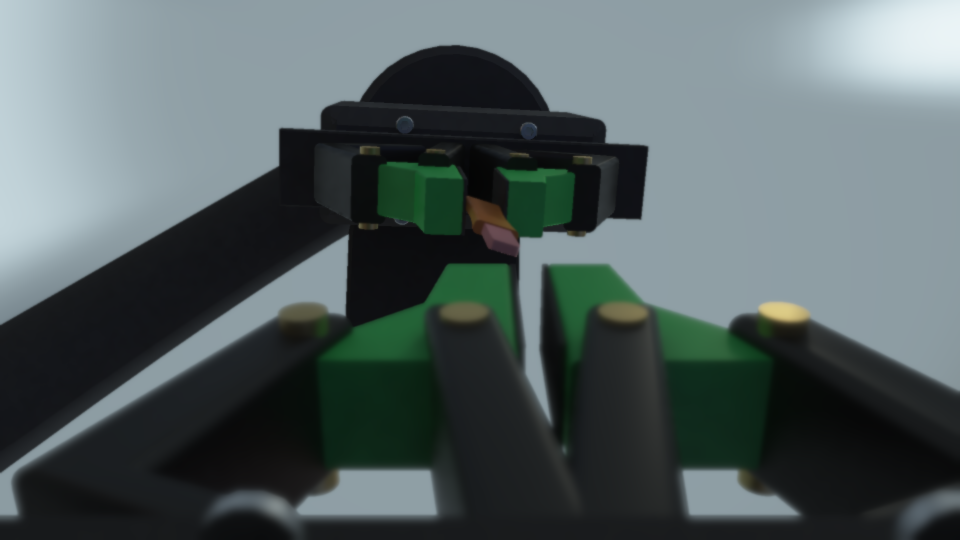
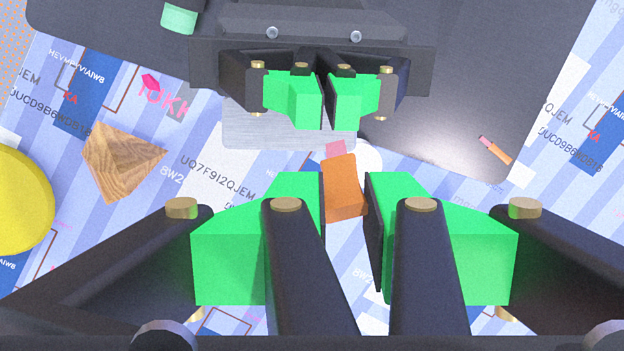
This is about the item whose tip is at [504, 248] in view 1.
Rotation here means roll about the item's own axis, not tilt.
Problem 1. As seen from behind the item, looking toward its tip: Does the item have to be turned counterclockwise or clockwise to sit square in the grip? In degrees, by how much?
15° clockwise
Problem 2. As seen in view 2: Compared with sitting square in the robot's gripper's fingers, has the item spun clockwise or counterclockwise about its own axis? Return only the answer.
counterclockwise
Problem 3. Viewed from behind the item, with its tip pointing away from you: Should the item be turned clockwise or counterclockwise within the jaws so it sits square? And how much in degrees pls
15° clockwise
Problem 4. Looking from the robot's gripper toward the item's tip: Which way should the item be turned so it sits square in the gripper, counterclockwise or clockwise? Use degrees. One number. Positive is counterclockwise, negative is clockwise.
-15
